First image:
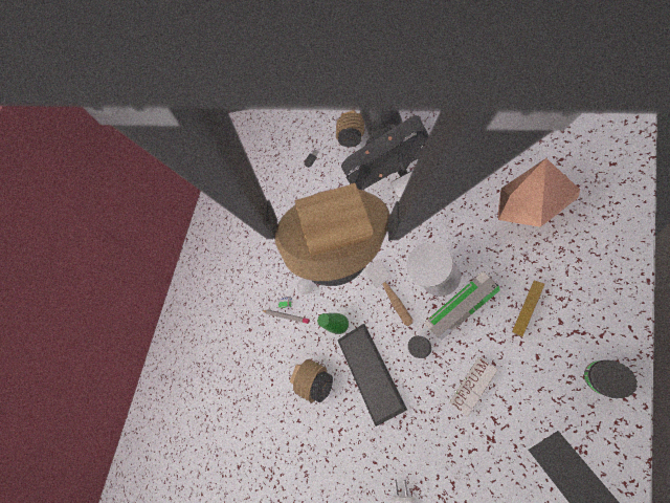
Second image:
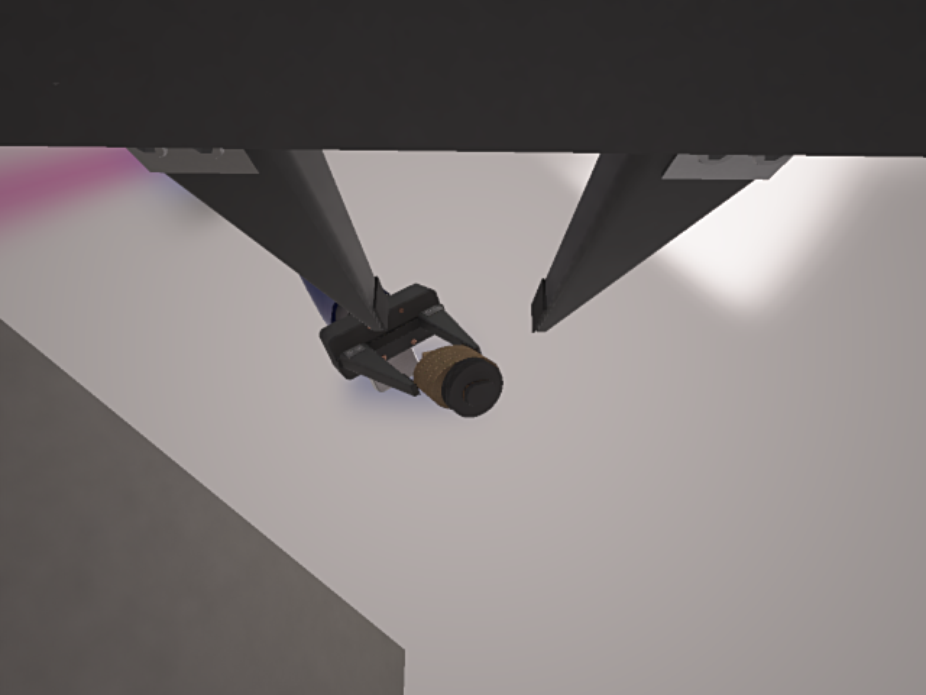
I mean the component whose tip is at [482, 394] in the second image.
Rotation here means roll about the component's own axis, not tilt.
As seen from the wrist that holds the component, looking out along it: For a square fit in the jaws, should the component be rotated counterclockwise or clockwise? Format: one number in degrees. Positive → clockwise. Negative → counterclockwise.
18
